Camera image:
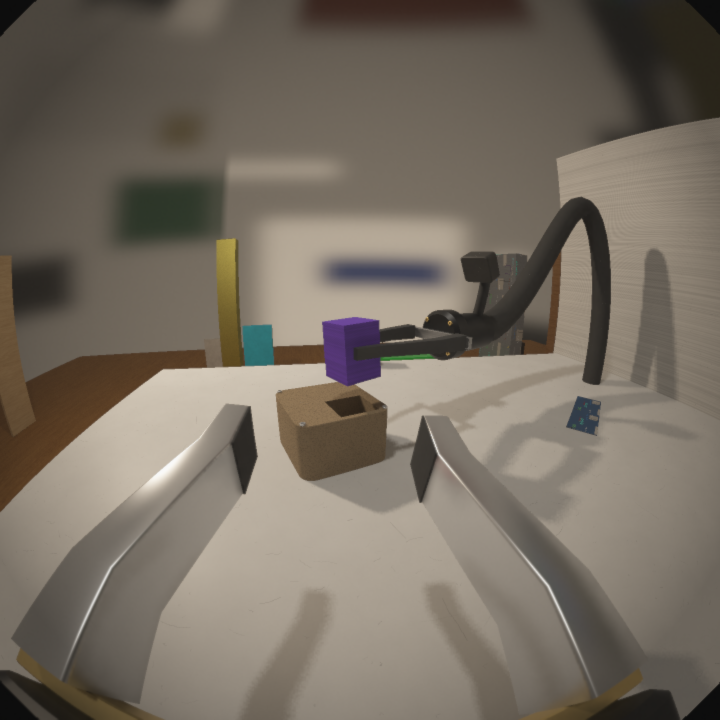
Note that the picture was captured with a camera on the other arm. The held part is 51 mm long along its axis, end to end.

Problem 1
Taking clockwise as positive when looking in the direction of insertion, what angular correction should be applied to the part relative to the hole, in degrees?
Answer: 8°

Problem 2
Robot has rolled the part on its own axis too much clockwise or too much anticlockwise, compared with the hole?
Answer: anticlockwise

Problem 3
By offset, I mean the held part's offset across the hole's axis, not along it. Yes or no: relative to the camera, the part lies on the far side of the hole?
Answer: Yes

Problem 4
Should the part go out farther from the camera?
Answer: No

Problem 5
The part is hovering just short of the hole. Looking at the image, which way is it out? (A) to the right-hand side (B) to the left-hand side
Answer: A

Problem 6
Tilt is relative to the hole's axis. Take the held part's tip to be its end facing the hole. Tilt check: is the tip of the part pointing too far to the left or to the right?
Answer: right
